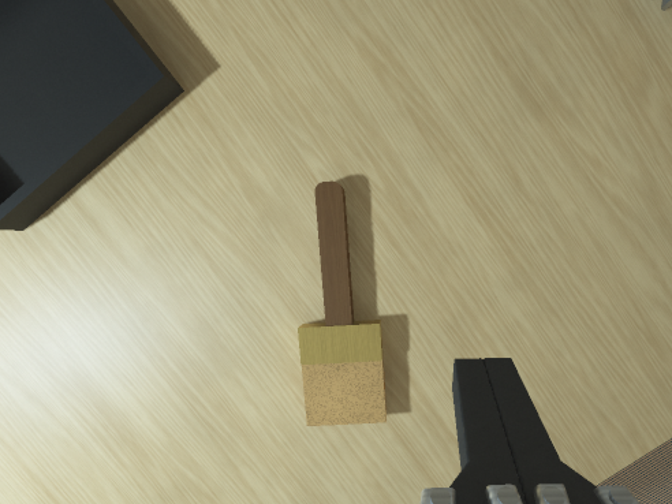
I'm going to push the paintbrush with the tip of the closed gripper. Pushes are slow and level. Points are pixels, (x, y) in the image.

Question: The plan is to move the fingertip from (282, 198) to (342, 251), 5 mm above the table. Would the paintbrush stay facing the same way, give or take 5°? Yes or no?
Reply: No
